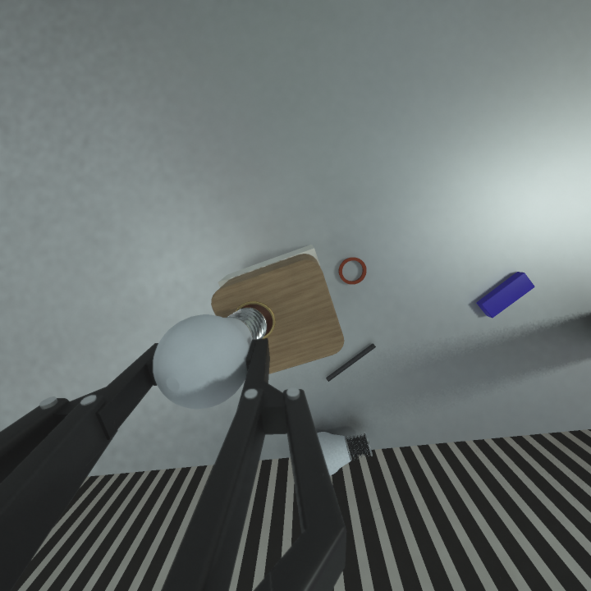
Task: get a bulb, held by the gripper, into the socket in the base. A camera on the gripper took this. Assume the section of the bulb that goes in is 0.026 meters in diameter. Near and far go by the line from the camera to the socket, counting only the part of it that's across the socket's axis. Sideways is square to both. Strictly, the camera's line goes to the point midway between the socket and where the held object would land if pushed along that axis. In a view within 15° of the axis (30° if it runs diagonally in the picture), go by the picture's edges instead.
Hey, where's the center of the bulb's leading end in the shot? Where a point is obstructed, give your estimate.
(250, 324)
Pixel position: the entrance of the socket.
(254, 321)
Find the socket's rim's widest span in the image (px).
38 px
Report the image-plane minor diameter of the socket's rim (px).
34 px
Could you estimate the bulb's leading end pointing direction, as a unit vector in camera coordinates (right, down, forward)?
[0.25, -0.22, 0.94]
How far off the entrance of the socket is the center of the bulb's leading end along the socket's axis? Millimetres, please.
3 mm
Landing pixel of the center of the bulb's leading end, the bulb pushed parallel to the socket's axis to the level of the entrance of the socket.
(251, 322)
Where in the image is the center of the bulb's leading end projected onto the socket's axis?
(253, 323)
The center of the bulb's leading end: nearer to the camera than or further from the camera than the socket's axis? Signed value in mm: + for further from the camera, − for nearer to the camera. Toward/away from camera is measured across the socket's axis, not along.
1
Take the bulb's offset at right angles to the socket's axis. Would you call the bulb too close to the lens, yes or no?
No
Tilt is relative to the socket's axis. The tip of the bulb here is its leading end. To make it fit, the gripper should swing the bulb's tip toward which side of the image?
Left
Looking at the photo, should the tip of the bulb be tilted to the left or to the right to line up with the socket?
To the left.
